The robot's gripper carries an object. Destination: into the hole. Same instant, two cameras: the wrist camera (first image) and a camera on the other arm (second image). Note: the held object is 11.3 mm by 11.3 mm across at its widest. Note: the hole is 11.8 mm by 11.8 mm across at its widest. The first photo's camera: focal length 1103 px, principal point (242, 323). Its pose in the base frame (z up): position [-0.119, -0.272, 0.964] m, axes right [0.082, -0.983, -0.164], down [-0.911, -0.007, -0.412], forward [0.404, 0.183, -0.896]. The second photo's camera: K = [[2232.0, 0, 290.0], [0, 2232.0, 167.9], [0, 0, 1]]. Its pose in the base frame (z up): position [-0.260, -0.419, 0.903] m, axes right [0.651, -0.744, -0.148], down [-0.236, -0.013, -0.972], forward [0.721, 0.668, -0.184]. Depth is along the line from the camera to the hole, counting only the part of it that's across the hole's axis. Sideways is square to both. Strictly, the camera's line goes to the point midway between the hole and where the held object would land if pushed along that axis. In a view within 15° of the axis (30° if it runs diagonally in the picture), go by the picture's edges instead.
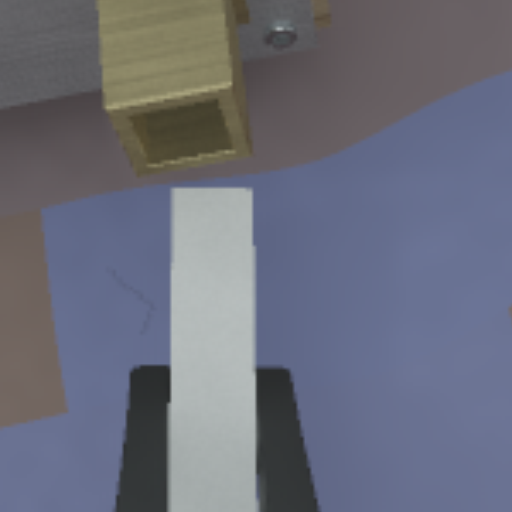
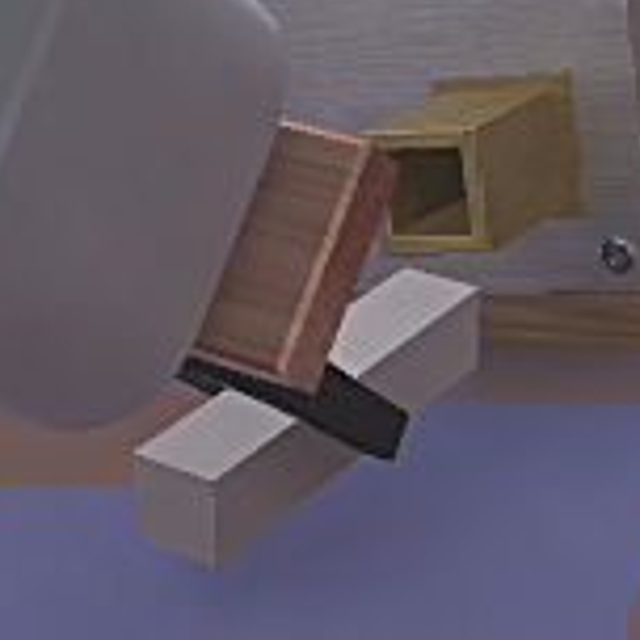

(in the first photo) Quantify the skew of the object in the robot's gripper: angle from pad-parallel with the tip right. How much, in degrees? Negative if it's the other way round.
0
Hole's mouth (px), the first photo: (182, 134)
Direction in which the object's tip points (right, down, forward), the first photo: [-0.01, -0.95, 0.33]
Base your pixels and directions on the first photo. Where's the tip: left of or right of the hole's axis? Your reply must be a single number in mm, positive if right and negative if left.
2.9
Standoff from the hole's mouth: 1.3 mm
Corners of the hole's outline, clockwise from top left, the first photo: (128, 117), (217, 100), (233, 150), (150, 166)
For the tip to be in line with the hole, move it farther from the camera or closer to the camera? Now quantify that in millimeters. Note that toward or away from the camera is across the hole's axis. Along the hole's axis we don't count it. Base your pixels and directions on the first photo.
16.2 mm closer
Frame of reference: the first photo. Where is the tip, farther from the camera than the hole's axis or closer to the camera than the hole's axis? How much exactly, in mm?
16.2 mm farther
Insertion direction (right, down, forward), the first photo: [-0.10, -0.90, 0.43]
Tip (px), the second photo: (441, 315)
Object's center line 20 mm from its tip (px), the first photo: (211, 334)
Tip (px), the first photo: (211, 205)
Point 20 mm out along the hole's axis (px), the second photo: (352, 232)
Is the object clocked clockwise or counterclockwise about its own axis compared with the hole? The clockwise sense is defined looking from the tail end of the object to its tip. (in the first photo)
Clockwise
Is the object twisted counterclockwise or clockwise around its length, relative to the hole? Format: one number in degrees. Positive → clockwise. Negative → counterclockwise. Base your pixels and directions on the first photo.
13
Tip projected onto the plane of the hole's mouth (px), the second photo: (446, 312)
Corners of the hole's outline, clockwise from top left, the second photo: (379, 150), (459, 147), (471, 235), (392, 237)
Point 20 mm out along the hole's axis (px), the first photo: (195, 265)
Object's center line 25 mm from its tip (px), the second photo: (335, 393)
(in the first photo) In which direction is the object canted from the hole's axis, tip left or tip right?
Right
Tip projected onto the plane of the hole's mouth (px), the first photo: (210, 197)
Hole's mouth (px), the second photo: (425, 192)
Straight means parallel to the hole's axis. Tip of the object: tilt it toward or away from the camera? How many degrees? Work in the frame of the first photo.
Away, 7°
